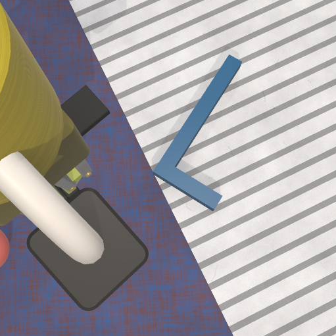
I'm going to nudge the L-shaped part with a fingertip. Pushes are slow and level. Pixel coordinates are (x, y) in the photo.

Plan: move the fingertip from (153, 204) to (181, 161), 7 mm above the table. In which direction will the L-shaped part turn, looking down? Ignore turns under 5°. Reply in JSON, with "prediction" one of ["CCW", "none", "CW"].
{"prediction": "none"}
